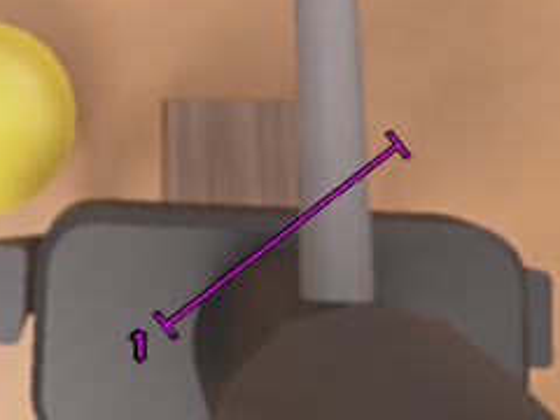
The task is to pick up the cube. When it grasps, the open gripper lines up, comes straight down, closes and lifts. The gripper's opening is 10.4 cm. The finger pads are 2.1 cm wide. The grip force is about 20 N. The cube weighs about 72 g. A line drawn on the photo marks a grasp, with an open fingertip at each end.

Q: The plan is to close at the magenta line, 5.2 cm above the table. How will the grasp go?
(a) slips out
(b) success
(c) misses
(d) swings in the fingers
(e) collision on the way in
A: c
